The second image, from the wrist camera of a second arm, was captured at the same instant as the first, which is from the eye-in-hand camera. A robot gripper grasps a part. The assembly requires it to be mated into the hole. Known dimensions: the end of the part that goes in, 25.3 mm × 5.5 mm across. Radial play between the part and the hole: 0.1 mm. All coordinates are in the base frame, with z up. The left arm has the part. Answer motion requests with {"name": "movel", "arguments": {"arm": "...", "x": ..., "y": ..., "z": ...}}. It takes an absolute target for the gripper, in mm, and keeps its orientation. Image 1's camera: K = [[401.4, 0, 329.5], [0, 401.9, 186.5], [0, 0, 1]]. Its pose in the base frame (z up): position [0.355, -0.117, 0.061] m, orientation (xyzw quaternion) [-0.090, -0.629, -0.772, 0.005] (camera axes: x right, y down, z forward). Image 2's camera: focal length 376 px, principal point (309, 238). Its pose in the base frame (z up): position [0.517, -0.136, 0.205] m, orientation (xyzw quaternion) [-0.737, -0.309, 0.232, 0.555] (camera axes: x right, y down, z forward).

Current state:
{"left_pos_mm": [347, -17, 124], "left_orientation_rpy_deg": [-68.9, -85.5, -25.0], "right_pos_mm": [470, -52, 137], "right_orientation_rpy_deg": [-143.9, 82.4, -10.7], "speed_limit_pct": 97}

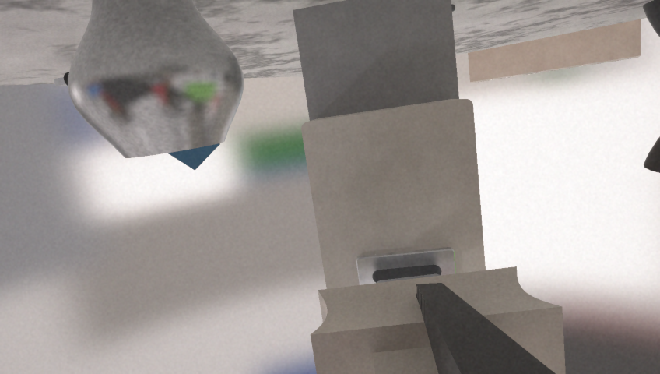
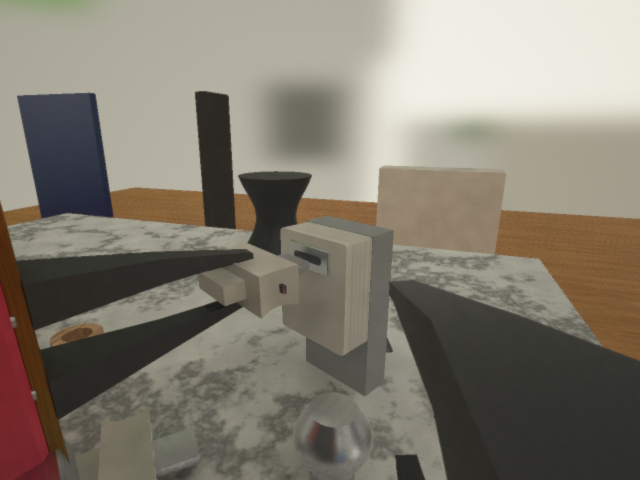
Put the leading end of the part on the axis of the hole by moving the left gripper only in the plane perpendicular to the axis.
{"name": "movel", "arguments": {"arm": "left", "x": 347, "y": -17, "z": 124}}
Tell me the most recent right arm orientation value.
[-143.9, 82.4, -10.7]
